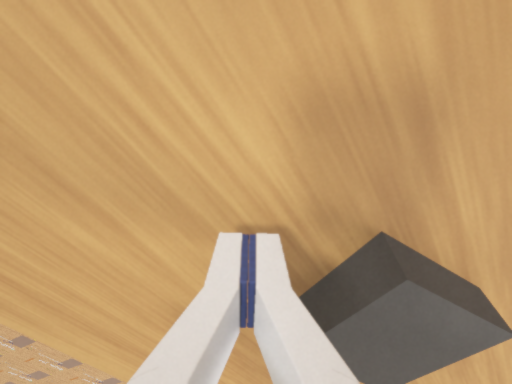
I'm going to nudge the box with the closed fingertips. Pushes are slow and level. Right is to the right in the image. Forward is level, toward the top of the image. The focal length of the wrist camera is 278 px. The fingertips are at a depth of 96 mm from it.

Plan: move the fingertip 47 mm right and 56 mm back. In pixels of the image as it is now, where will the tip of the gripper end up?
[352, 340]

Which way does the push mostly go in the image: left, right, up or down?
right

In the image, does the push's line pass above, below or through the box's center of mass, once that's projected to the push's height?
Below it

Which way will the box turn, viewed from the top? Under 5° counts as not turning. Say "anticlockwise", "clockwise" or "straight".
anticlockwise
